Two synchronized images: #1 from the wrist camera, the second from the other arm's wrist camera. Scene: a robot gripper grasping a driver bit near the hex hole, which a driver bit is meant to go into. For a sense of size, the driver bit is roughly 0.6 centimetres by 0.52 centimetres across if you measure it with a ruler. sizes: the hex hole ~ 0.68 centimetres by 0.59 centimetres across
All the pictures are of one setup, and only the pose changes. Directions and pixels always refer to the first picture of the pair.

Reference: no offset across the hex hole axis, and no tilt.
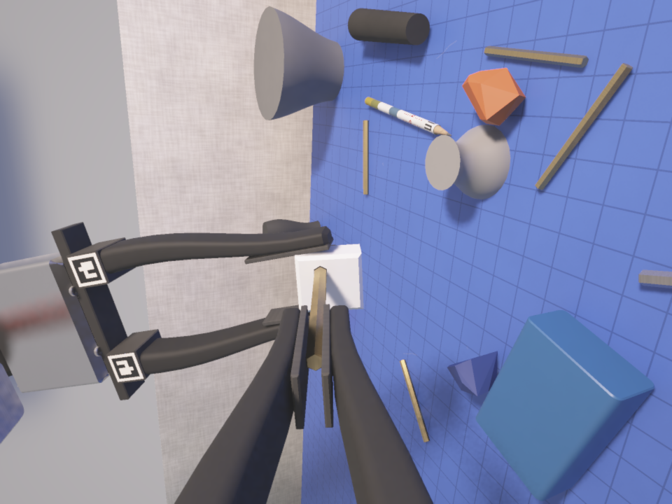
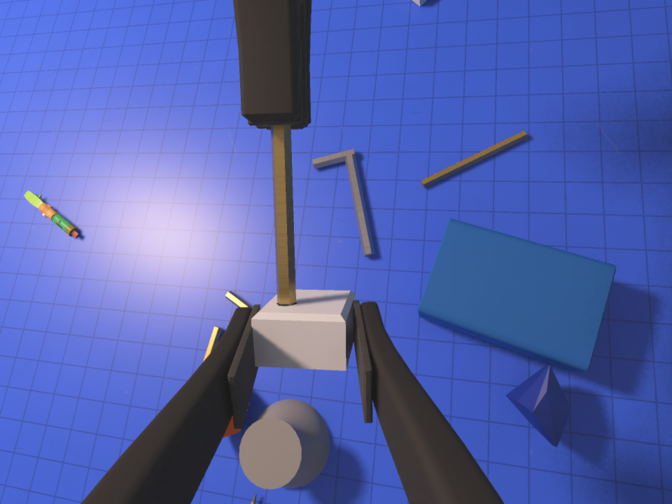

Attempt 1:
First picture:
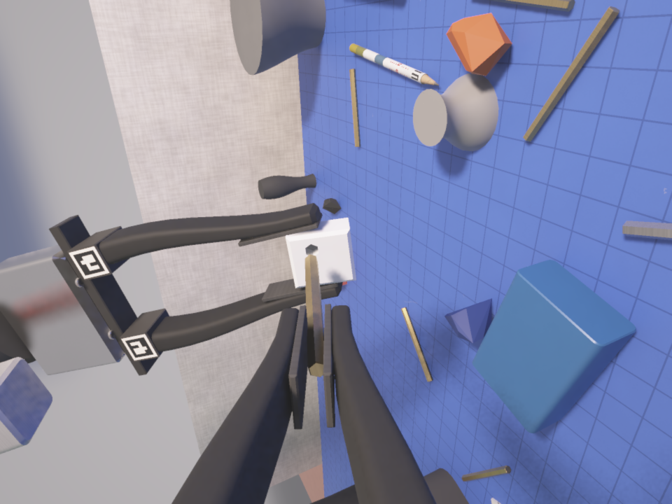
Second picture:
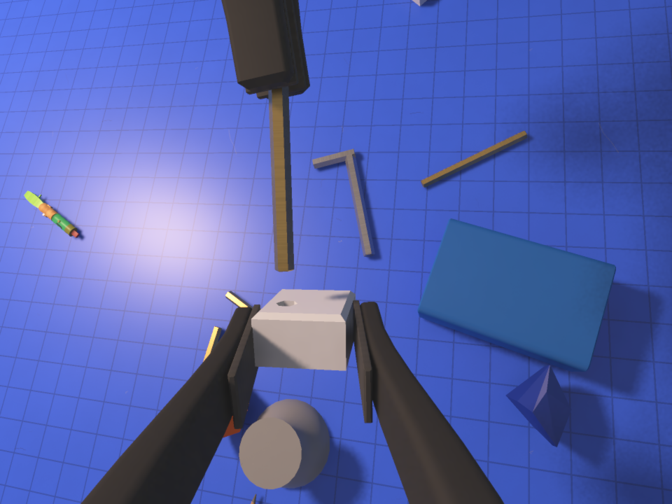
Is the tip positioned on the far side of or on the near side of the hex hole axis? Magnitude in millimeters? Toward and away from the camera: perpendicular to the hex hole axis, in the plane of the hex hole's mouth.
0 mm

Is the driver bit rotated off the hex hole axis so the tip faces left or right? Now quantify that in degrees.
Left, 3°

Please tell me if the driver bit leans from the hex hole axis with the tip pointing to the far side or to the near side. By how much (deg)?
Far side, 1°

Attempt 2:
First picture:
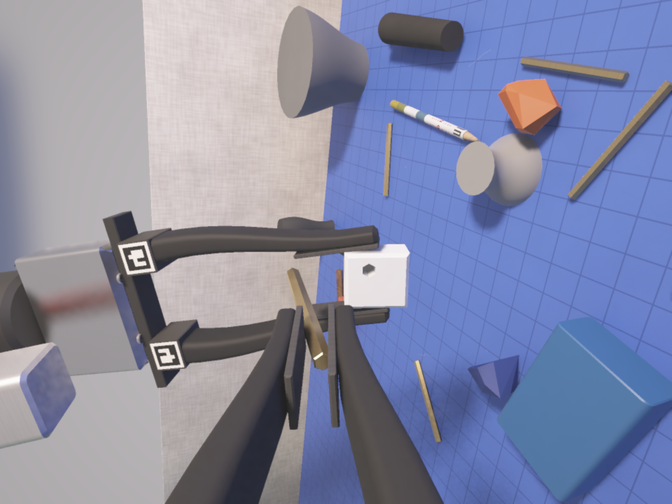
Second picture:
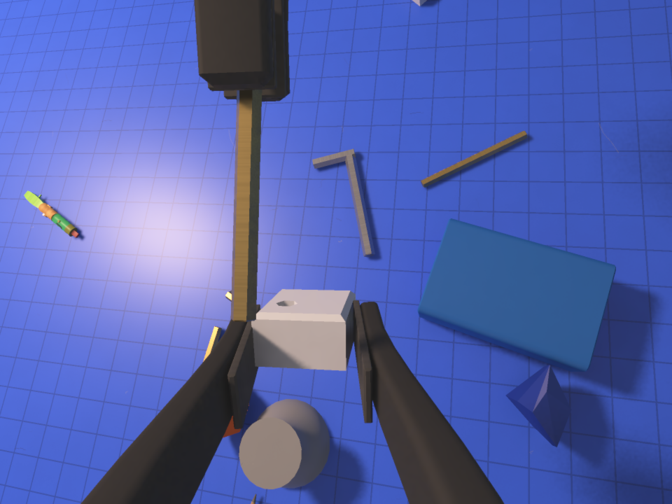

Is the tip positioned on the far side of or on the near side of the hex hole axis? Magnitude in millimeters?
Near side, 1 mm

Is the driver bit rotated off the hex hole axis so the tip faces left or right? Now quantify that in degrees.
Left, 11°

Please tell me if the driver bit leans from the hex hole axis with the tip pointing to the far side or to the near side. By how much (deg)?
0°

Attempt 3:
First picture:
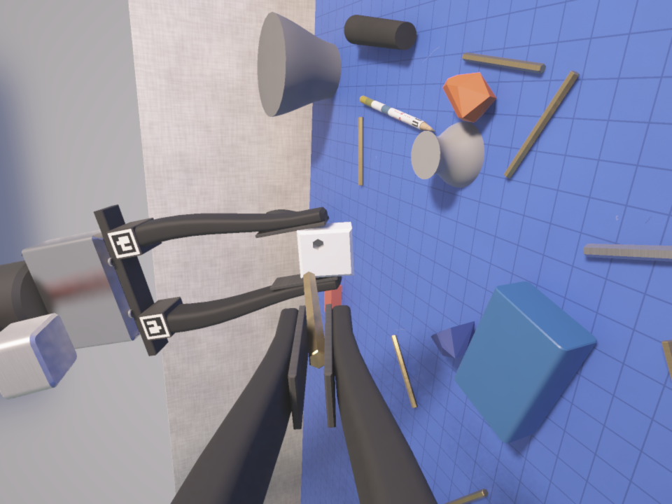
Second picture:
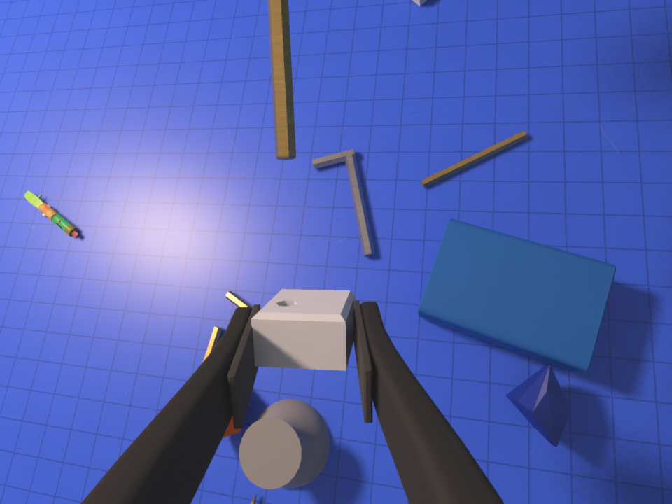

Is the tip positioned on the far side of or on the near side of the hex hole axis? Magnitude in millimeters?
Far side, 3 mm

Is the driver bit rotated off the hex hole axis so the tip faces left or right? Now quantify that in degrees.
Left, 4°

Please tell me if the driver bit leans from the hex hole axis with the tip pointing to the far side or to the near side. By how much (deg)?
Far side, 3°
